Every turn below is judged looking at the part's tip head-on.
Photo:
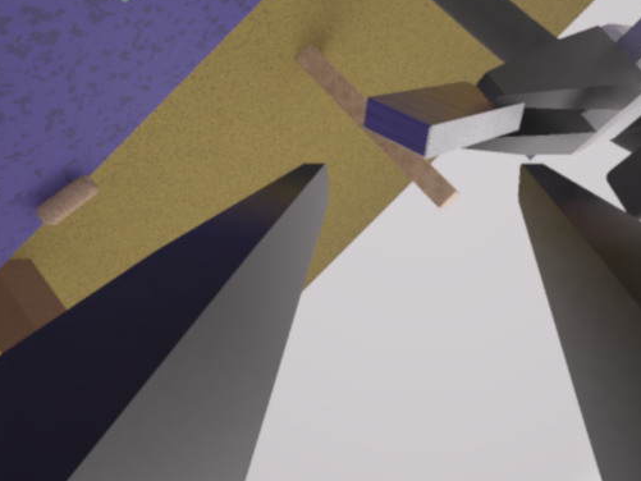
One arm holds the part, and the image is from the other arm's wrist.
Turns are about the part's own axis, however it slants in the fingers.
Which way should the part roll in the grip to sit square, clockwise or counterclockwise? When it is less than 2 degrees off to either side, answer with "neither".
clockwise
